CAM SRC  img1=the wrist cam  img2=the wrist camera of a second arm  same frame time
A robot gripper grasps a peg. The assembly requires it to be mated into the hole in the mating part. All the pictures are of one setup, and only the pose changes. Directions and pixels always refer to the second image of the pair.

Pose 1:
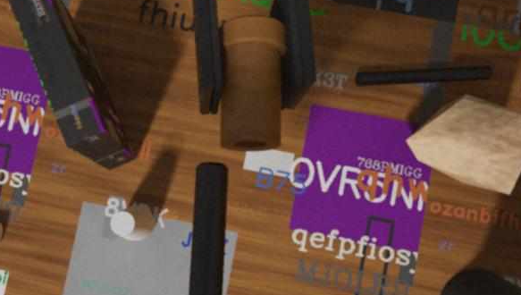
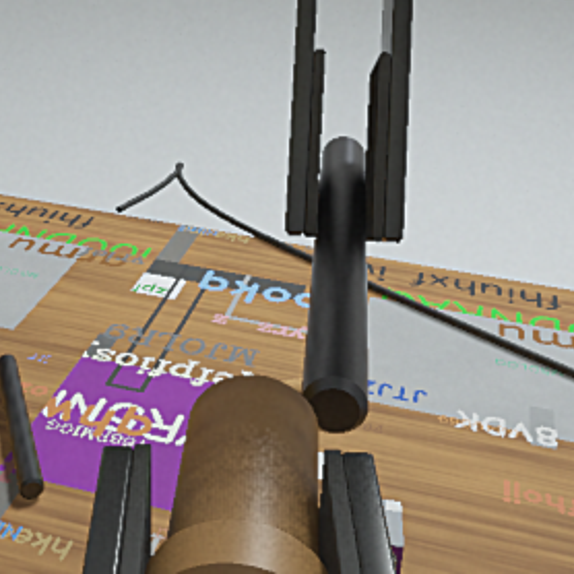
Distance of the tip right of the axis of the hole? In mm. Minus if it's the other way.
9.5
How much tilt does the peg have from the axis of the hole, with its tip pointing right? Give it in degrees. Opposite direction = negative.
-2
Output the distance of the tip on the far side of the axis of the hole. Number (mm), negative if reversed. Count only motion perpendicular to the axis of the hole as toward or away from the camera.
0.3
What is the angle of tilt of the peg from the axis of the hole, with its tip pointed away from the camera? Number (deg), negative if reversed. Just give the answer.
0

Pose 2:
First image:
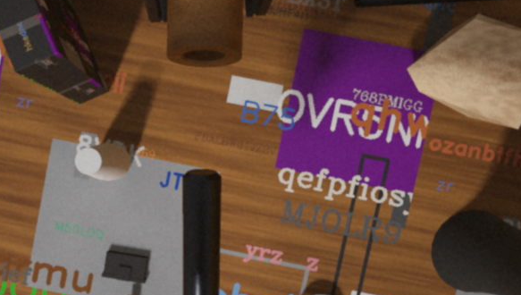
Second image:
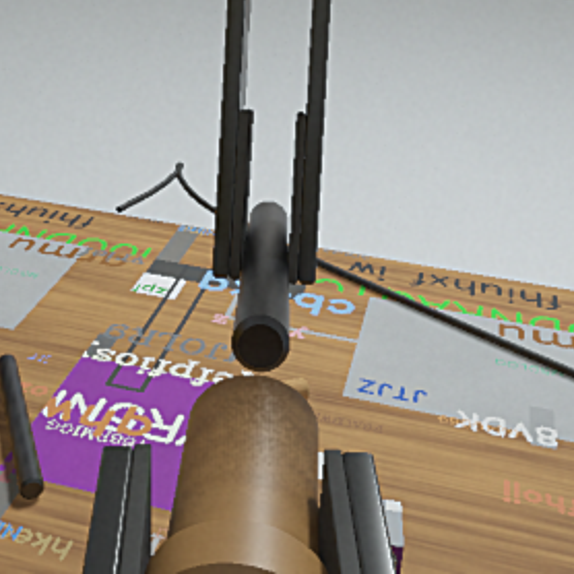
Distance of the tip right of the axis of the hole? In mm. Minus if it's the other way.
0.0
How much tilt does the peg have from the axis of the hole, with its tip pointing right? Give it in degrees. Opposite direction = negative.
1
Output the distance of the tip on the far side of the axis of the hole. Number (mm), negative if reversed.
3.8
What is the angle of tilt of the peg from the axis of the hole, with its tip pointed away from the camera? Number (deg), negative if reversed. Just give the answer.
-14

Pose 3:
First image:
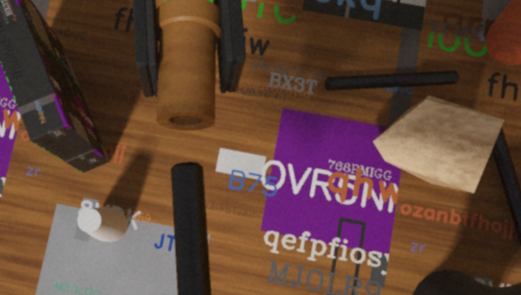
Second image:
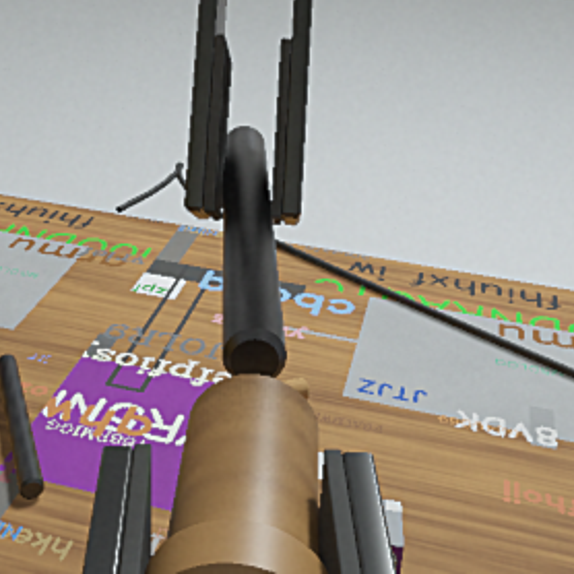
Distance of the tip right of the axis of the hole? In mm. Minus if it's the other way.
-0.6
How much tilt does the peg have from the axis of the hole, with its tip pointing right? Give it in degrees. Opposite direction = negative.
5
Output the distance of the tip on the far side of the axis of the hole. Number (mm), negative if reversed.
-1.4
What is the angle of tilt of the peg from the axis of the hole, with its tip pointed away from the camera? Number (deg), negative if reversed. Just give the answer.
-3
